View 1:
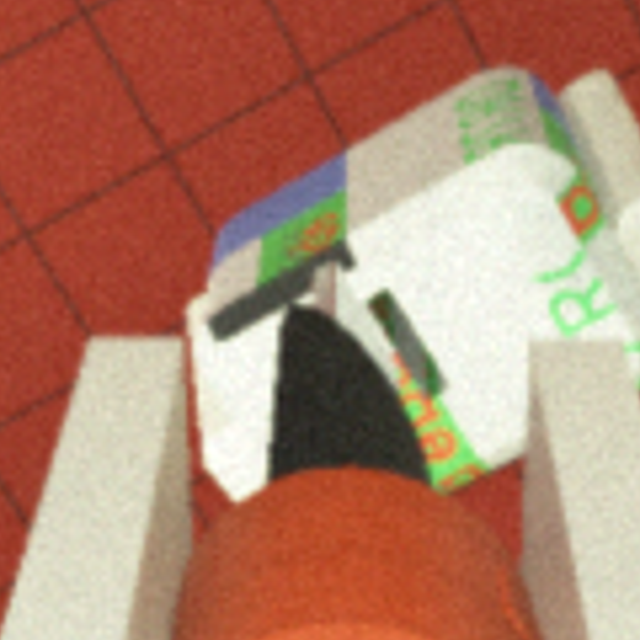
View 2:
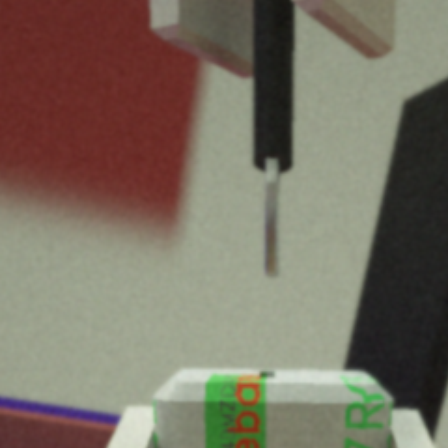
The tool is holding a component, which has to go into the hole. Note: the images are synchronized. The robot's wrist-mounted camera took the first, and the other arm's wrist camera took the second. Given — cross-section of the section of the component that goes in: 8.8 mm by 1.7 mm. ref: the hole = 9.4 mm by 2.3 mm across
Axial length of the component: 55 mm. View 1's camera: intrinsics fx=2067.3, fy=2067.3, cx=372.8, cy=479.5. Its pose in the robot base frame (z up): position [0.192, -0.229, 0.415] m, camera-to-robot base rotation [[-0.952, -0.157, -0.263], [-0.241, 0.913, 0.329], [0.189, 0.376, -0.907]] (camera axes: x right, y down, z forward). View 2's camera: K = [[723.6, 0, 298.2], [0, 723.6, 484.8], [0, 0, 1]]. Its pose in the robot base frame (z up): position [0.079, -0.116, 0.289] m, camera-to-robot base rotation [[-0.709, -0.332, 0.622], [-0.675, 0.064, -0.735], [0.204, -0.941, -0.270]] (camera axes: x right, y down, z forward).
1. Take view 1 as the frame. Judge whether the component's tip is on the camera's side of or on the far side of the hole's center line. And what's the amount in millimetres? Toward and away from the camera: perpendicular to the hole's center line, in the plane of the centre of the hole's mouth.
Camera's side, 8 mm

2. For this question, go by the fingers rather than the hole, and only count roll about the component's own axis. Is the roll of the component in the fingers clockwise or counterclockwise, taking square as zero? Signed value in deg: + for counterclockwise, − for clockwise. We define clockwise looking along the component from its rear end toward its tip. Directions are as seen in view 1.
28

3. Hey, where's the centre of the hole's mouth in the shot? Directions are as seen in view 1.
(407, 344)

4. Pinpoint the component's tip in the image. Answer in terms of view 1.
(356, 319)

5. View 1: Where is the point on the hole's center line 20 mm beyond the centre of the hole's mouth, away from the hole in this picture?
(415, 463)

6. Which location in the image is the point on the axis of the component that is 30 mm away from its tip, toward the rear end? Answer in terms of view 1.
(356, 530)

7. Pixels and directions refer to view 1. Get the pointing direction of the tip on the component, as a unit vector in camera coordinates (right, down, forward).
[-0.01, -0.44, 0.90]

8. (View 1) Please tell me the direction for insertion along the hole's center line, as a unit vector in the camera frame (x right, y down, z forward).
[-0.01, -0.44, 0.90]

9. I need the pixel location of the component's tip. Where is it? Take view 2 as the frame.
(272, 275)

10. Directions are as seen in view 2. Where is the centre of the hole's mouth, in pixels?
(266, 374)

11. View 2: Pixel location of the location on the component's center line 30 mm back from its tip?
(273, 50)

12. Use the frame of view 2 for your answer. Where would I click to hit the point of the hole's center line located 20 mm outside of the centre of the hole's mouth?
(267, 225)

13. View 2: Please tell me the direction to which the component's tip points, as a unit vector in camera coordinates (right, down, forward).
[-0.02, 0.97, 0.24]

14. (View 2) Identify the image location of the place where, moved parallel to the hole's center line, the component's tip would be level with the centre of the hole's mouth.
(271, 369)

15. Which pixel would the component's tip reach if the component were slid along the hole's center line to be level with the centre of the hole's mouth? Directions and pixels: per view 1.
(356, 247)

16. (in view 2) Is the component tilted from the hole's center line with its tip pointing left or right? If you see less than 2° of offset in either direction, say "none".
none
